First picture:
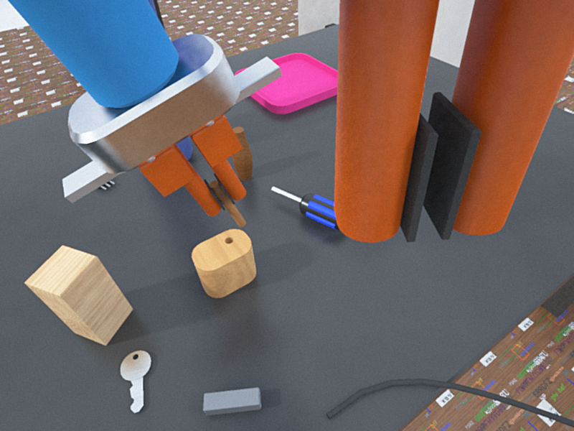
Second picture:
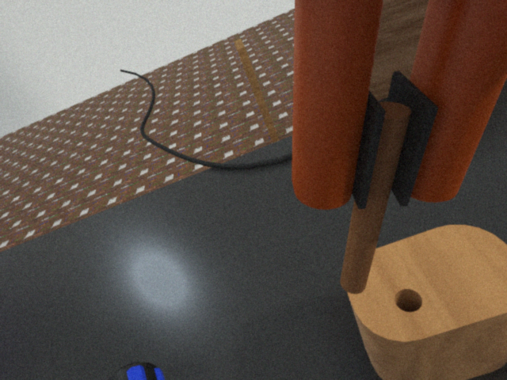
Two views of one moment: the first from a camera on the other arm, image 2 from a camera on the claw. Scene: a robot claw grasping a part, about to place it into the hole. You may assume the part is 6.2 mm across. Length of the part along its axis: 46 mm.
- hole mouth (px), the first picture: (228, 240)
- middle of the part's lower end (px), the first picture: (242, 223)
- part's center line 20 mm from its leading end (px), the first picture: (231, 207)
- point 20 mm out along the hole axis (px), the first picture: (224, 222)
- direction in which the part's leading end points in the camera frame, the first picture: [0.29, 0.55, 0.78]
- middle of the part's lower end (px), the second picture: (352, 283)
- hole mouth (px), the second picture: (408, 300)
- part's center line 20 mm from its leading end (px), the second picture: (365, 226)
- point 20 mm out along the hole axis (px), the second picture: (402, 254)
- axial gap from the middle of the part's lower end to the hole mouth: 12.9 mm
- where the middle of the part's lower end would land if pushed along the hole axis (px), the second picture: (360, 309)
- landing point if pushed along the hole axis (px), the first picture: (244, 234)

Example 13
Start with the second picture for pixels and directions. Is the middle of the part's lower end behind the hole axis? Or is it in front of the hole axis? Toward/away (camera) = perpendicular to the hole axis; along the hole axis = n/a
in front

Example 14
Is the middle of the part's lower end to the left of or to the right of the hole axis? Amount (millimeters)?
12.4 mm left

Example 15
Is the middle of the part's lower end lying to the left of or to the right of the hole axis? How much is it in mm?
12.4 mm left

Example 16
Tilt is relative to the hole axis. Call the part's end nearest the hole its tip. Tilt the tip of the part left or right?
Right

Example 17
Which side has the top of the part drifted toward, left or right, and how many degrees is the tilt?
Right, 16°

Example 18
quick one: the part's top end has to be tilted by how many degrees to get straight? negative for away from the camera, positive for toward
+3°

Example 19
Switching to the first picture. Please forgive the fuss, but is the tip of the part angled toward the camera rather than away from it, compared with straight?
No

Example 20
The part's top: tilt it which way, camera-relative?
Away from the camera.
